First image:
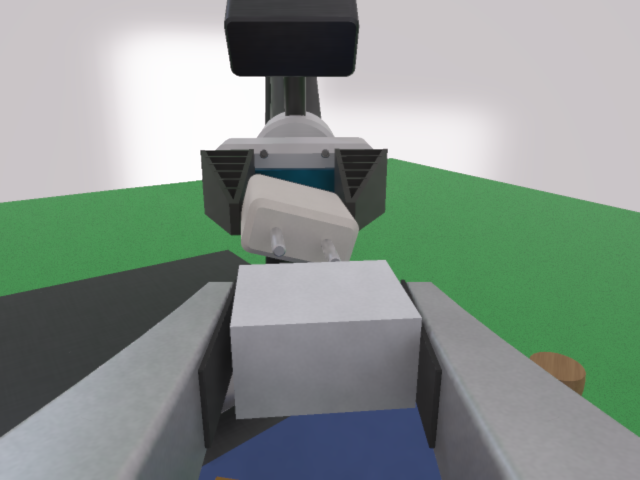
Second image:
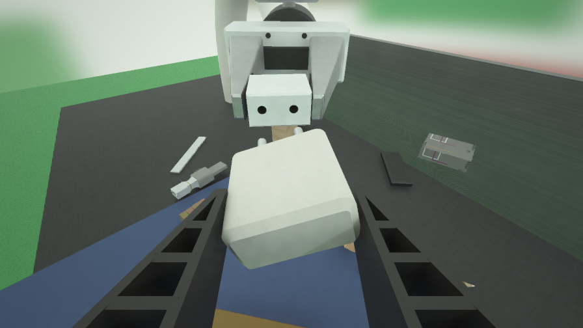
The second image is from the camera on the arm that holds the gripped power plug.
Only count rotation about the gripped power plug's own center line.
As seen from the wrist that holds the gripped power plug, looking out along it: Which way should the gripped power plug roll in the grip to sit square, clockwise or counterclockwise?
Clockwise
